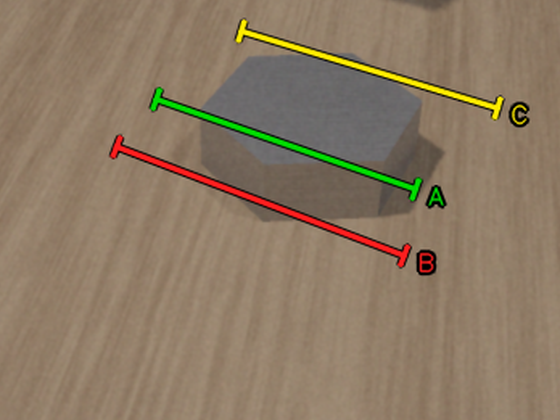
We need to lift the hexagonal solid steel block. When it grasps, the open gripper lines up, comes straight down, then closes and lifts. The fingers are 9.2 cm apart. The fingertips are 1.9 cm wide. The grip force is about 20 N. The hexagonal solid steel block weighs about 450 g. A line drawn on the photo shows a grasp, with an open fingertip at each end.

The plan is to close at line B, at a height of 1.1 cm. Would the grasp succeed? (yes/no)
no
